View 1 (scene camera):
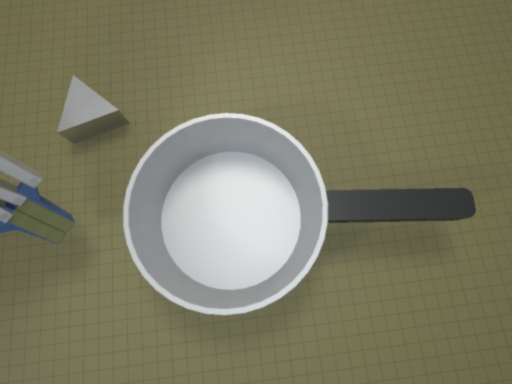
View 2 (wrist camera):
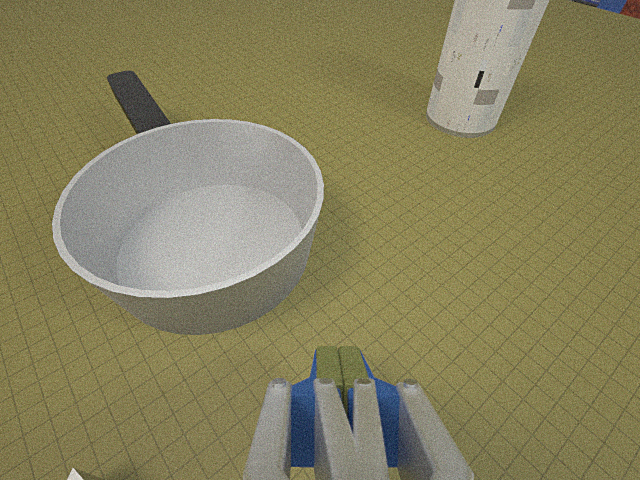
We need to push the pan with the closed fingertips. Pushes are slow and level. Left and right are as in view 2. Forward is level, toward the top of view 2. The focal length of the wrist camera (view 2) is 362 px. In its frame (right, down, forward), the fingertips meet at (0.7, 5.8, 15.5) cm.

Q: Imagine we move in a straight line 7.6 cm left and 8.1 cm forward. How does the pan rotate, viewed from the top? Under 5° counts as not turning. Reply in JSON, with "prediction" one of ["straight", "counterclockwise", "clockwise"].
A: {"prediction": "clockwise"}

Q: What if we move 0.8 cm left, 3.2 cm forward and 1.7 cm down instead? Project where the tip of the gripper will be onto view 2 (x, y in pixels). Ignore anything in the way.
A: (317, 326)

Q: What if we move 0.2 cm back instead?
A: (337, 380)

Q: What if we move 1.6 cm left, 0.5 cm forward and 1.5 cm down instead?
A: (301, 377)

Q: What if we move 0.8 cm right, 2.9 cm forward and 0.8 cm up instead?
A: (354, 307)

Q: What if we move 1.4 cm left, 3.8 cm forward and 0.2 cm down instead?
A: (306, 301)

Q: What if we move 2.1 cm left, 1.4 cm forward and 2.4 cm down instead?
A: (292, 366)
